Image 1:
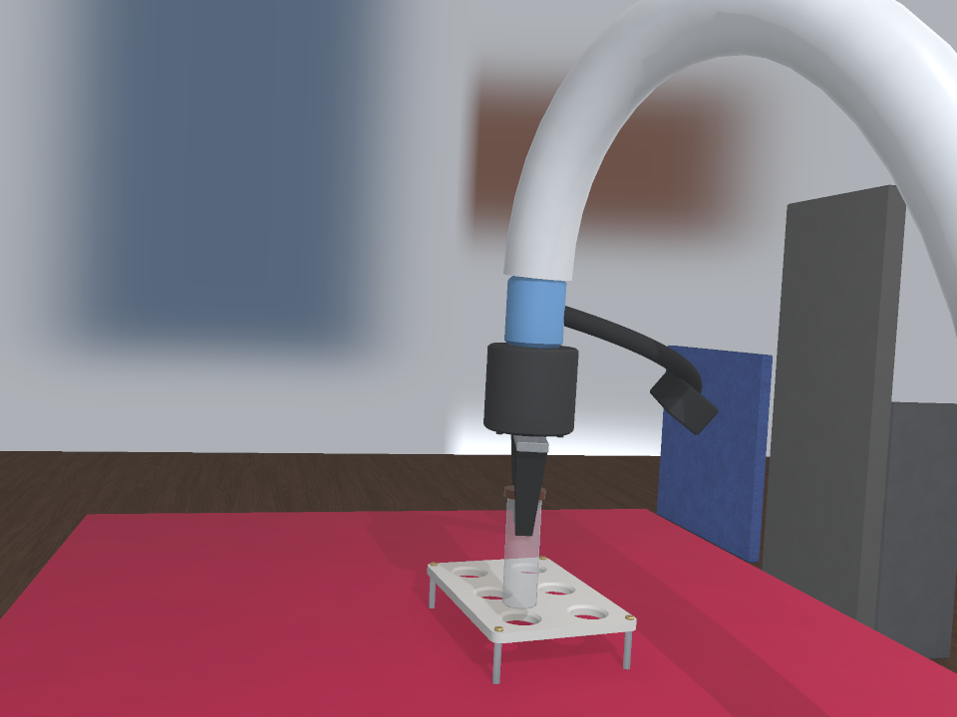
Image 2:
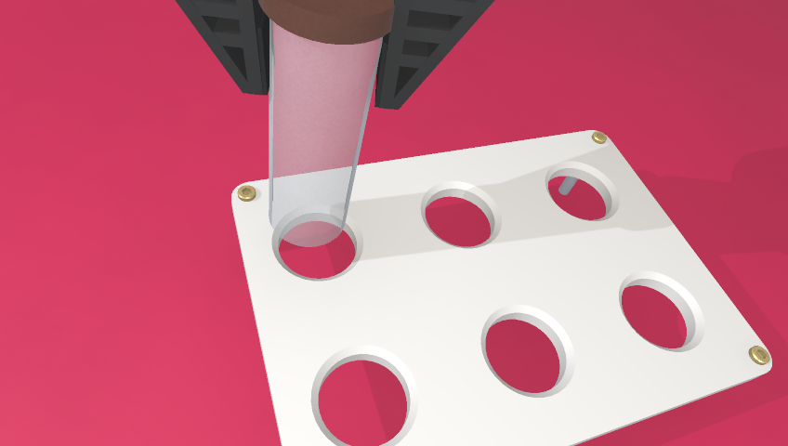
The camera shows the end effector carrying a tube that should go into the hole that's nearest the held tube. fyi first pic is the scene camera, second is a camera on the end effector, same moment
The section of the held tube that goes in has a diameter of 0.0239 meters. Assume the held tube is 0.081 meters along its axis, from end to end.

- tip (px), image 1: (519, 603)
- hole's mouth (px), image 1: (520, 617)
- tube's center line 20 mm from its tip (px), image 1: (520, 575)
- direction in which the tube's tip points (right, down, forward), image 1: [-0.05, 1.00, 0.02]
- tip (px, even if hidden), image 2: (307, 216)
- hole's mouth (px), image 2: (318, 240)
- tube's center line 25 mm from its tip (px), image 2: (313, 164)
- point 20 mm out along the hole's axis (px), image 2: (321, 204)
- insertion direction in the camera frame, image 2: [-0.15, 0.58, 0.80]
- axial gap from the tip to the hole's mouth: 11.0 mm
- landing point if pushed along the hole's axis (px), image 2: (306, 236)
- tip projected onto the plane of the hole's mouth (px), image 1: (518, 619)
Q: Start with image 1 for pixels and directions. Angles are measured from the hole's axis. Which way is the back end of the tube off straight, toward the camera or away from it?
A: Away from the camera, by 2°.
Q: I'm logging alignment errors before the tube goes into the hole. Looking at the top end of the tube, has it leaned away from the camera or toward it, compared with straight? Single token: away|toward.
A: away
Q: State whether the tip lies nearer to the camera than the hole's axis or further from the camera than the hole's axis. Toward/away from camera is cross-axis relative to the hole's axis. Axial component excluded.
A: nearer
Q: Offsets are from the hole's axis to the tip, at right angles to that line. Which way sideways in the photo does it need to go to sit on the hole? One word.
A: right
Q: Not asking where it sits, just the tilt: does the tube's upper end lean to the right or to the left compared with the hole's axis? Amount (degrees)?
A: 0°
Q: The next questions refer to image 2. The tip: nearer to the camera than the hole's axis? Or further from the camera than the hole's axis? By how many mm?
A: 1.7 mm further
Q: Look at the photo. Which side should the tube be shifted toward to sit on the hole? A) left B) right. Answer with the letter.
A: B
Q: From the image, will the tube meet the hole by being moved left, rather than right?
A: No
